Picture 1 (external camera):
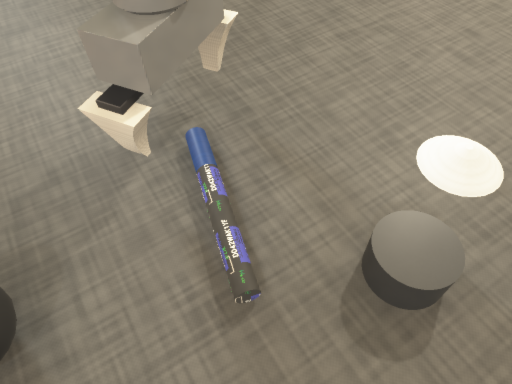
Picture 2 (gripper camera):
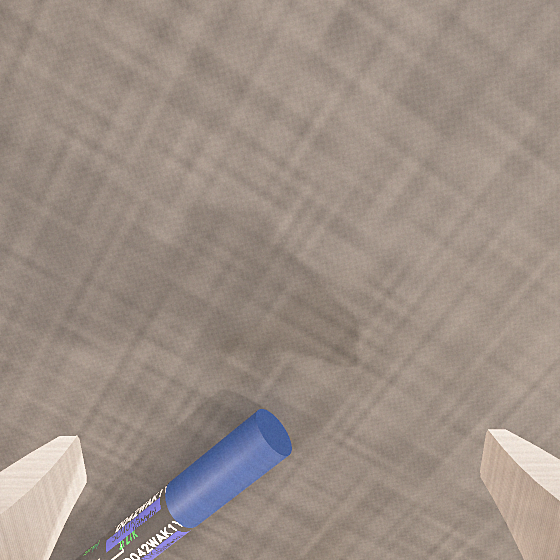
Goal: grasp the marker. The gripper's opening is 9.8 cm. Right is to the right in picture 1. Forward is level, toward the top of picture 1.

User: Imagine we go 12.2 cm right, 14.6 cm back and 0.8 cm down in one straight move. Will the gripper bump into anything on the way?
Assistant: Yes.
